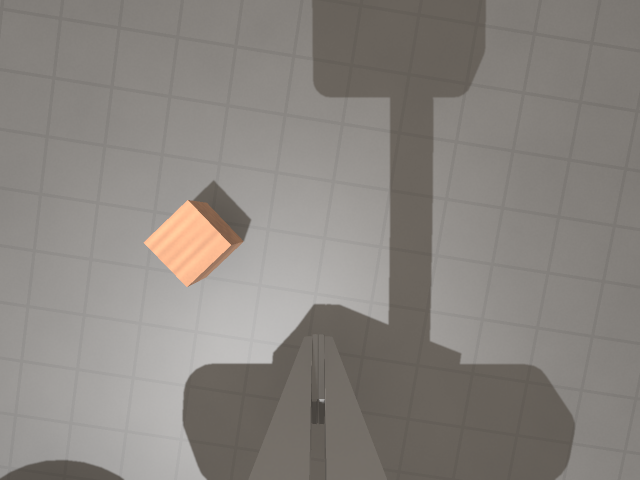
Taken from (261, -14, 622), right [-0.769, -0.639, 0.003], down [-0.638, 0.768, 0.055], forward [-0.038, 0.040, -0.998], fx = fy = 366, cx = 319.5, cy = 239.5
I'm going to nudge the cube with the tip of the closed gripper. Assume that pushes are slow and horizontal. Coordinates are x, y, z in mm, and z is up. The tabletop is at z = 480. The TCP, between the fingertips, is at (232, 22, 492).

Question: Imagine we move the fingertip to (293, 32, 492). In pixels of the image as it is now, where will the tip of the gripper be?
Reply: (167, 261)

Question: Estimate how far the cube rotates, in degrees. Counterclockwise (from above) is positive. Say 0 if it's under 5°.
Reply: -58
